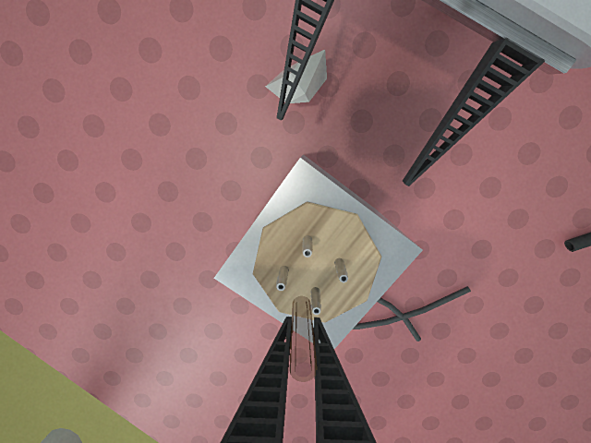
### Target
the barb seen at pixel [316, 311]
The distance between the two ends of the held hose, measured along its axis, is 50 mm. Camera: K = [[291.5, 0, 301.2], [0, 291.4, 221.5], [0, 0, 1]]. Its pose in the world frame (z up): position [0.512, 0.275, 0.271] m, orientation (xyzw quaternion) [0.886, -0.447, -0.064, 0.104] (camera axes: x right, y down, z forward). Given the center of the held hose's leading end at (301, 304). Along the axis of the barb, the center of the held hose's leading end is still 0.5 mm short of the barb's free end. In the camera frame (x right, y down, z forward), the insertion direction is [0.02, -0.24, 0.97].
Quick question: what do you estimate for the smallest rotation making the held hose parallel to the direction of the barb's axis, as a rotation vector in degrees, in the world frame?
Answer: [1, -4, 0]
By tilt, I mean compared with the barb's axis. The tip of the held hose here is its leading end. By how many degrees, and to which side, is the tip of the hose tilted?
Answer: 2° to the left
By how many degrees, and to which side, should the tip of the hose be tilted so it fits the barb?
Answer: 2° to the right
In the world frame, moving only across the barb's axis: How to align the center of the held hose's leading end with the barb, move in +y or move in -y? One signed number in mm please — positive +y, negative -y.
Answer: -9
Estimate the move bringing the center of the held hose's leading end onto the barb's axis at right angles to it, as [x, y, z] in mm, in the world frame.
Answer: [1.3, -8.6, 0.0]
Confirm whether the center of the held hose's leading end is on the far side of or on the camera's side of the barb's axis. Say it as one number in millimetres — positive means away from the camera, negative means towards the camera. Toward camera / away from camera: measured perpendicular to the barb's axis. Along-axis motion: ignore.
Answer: -4
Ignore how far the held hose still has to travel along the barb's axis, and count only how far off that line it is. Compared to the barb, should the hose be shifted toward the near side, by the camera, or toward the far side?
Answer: Toward the far side, 4 mm.
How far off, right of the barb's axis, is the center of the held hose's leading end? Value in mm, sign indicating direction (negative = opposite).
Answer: -8
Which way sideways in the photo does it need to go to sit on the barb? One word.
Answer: right
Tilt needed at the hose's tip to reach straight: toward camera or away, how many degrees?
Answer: Toward, 4°
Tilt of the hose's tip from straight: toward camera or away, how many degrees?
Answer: Away, 4°
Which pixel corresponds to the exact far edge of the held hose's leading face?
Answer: (301, 313)
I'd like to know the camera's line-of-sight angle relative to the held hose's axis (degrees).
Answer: 26°
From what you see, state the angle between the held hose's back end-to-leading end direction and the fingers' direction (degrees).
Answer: 10°
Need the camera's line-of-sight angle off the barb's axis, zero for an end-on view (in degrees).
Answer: 31°
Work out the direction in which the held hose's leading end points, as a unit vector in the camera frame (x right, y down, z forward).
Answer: [-0.01, -0.17, 0.99]
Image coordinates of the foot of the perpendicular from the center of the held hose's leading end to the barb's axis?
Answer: (316, 311)
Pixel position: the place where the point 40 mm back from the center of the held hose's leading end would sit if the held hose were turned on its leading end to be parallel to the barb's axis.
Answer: (299, 358)
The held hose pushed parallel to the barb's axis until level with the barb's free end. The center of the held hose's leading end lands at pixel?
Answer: (301, 303)
